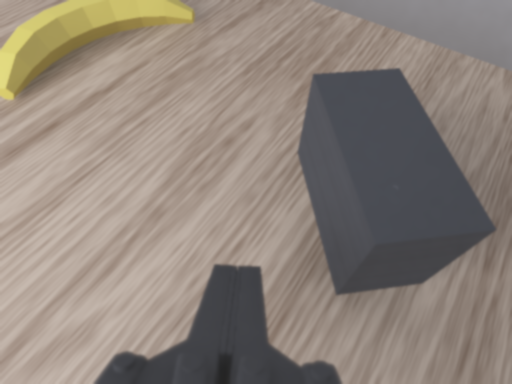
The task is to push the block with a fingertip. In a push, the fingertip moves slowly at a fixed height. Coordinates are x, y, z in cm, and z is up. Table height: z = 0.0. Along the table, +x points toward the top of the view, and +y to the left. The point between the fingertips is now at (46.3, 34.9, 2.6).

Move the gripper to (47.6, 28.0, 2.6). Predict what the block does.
It slides, and turns counterclockwise by about 35° (seen from above).

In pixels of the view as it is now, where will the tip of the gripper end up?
(414, 250)

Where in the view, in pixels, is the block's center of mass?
(368, 179)

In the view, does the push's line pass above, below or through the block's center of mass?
Below it
